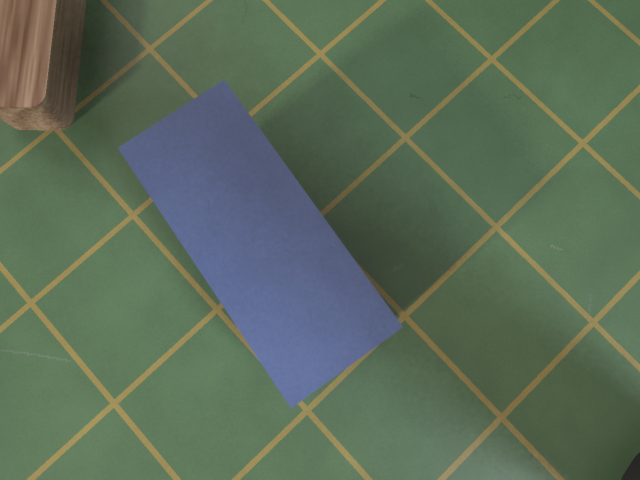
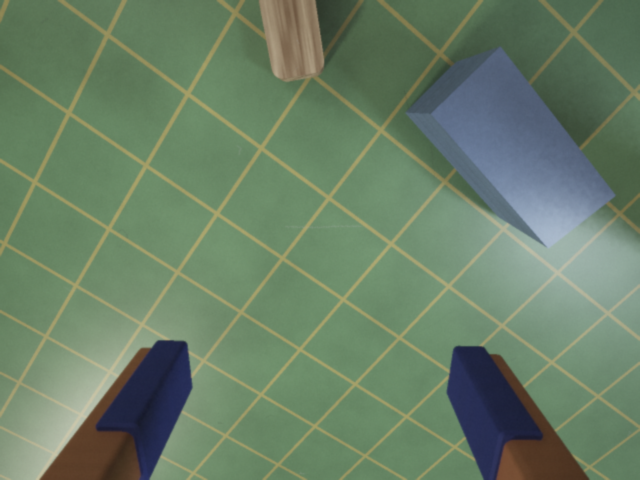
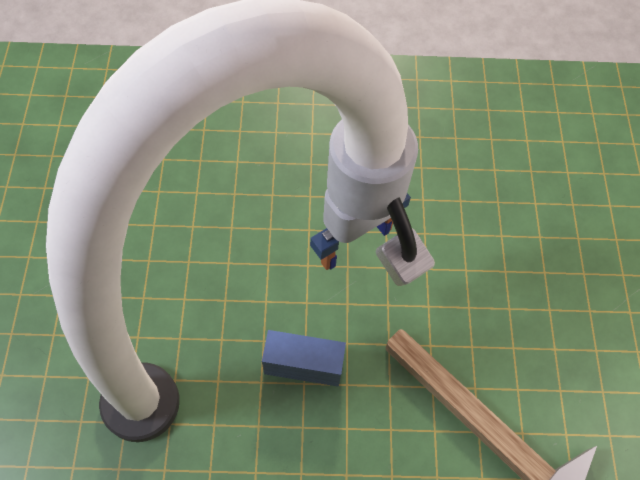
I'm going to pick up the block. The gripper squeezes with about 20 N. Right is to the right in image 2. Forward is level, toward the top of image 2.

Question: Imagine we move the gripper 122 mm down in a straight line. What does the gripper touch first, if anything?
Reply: Nothing
